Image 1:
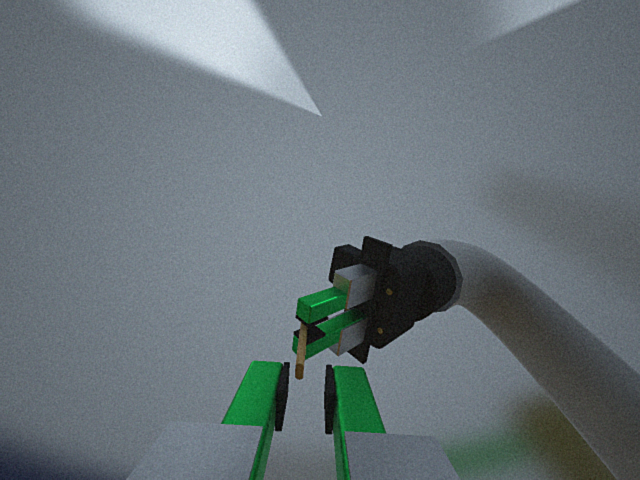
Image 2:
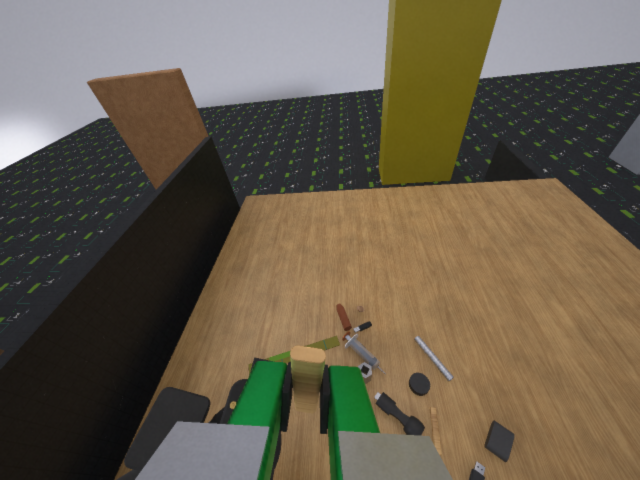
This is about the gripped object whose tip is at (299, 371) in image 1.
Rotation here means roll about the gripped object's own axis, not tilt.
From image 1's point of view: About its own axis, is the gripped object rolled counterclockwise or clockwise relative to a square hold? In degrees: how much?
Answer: Counterclockwise, 5°
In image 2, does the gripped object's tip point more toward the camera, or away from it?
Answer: Away
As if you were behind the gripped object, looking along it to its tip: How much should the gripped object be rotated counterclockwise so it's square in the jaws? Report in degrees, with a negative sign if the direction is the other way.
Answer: +5
